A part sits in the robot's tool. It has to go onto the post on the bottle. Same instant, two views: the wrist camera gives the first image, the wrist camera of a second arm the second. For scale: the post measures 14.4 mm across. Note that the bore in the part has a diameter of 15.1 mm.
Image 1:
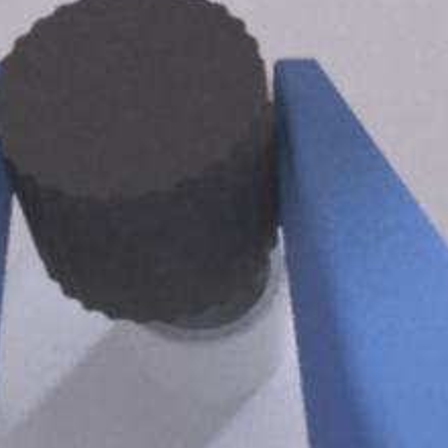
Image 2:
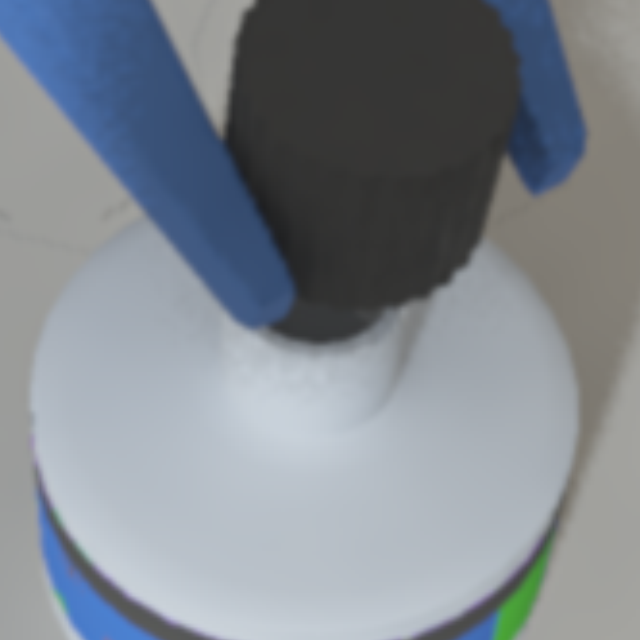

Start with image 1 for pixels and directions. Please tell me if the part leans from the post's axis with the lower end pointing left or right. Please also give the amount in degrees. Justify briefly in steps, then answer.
Lower end at (158, 215)
10 mm back along its center line: (138, 137)
If it were straight, that would be at (142, 143)
The difference has a component of 2.8 px left
At about 13.44 px/mm, that's 2.8 / 13.44 = 0.2 mm
Its top leans asin(0.2 / 10) = 1° that way, so its lower end points right
=> right, 1 deg

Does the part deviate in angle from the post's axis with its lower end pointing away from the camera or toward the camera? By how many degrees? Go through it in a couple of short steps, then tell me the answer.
Lower end at (158, 215)
10 mm back along its center line: (138, 137)
If it were straight, that would be at (142, 143)
The difference has a component of 6.4 px away from the camera
At about 10.87 px/mm, that's 6.4 / 10.87 = 0.6 mm
Its top leans asin(0.6 / 10) = 3° that way, so its lower end points toward the camera
=> toward, 3 deg

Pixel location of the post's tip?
(200, 267)

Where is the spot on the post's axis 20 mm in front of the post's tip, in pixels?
(174, 129)

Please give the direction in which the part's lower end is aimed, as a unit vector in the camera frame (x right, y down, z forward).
[0.17, 0.64, 0.75]

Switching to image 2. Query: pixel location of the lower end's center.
(352, 199)

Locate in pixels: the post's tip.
(317, 281)

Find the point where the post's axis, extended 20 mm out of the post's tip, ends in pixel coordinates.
(331, 111)

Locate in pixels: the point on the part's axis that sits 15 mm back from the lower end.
(377, 70)

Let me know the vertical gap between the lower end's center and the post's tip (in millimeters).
8.7 mm

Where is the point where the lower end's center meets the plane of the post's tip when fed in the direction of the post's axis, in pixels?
(345, 269)

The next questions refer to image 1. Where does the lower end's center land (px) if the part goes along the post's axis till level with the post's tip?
(170, 270)
